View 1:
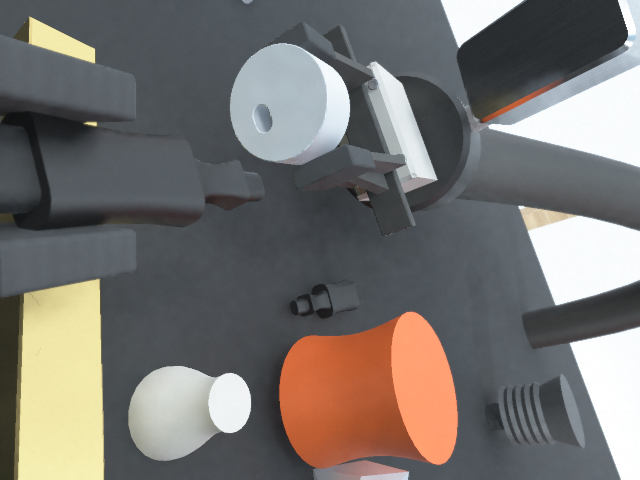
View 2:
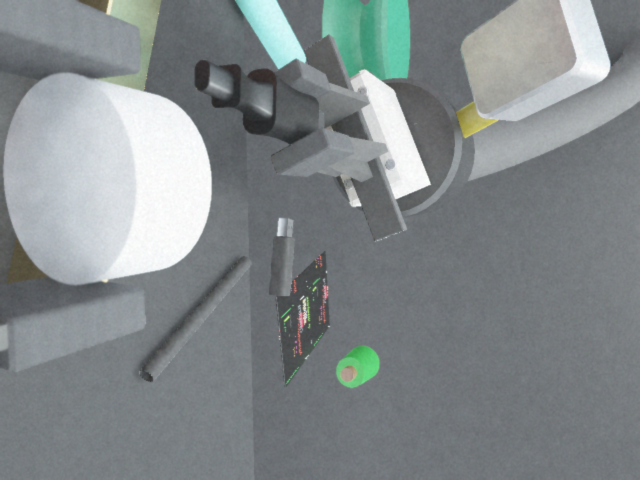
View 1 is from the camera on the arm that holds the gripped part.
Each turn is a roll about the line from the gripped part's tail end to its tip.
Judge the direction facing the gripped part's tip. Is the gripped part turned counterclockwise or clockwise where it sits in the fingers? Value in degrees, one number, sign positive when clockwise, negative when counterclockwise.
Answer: 23.7
